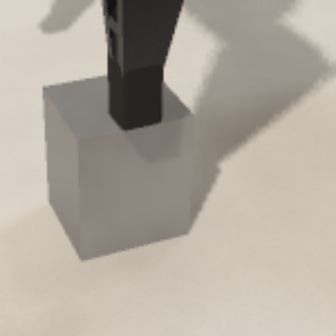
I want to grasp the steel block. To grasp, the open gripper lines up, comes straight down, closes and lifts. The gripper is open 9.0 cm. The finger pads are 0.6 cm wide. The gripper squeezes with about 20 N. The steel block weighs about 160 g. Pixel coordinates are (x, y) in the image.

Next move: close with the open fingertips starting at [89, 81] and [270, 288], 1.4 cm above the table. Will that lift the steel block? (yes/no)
yes
